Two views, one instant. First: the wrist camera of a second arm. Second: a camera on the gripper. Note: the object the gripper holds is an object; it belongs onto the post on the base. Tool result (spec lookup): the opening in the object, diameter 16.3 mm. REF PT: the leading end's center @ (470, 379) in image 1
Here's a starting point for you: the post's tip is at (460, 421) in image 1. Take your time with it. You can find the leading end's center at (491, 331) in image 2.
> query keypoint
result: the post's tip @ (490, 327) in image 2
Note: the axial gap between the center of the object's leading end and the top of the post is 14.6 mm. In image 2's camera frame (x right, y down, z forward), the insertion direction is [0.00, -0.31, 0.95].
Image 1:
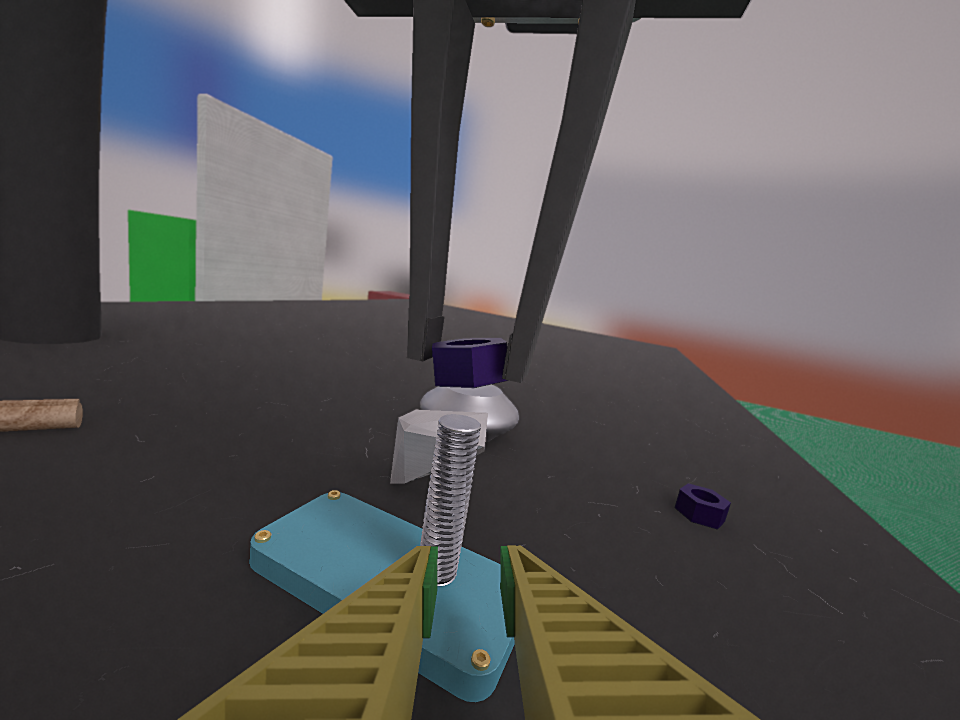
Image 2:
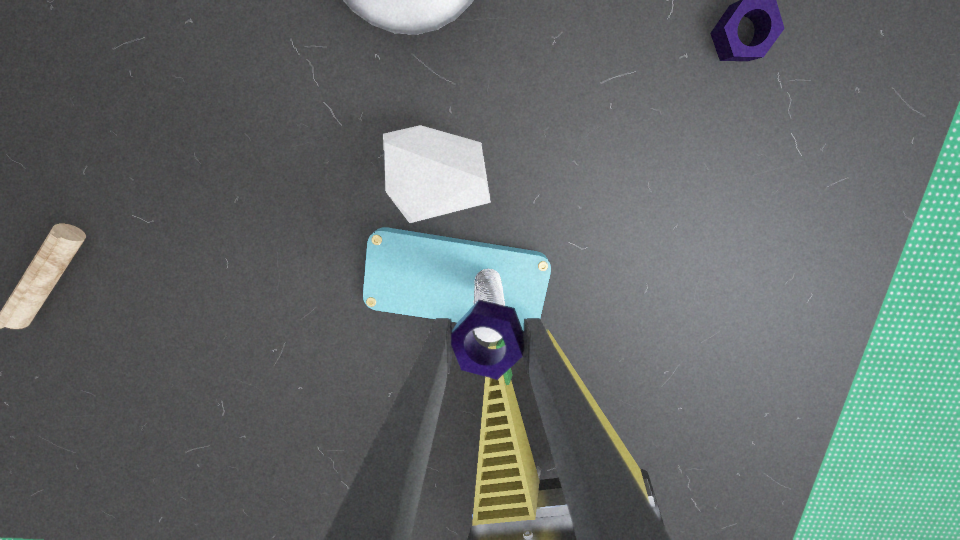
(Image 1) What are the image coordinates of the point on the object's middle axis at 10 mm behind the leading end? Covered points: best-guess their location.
(469, 352)
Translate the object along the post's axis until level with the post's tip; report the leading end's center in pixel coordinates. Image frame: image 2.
(490, 316)
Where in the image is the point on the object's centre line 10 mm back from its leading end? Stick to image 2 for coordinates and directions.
(486, 342)
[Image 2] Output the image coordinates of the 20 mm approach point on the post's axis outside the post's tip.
(491, 348)
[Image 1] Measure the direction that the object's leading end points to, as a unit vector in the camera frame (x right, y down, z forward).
[0.06, 0.99, 0.16]
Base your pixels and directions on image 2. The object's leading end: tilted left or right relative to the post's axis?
right
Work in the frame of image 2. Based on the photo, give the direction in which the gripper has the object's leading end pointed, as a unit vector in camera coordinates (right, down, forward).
[0.22, -0.31, 0.93]
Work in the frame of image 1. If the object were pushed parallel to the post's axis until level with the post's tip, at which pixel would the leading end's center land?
(464, 417)
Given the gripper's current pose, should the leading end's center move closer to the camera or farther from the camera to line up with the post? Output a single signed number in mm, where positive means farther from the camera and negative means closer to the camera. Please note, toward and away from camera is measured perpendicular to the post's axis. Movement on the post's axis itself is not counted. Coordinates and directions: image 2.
5.3
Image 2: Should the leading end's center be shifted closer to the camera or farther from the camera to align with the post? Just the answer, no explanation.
farther
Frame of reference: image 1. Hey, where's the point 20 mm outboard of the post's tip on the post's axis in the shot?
(468, 367)
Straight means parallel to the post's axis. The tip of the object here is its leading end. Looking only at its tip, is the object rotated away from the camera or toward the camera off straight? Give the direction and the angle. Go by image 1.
Toward the camera, 3°
